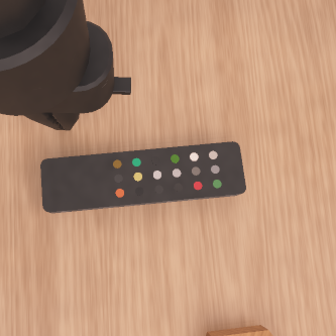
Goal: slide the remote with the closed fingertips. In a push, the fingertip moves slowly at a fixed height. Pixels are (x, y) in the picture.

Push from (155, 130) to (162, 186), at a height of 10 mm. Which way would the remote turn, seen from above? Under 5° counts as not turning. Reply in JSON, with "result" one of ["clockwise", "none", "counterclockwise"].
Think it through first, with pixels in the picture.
In the picture, it goes mostly down.
The center of mass is at (142, 177).
The push's line passes right of the center of mass.
Pushing down, right of the center of mass, turns it clockwise.
Answer: {"result": "clockwise"}
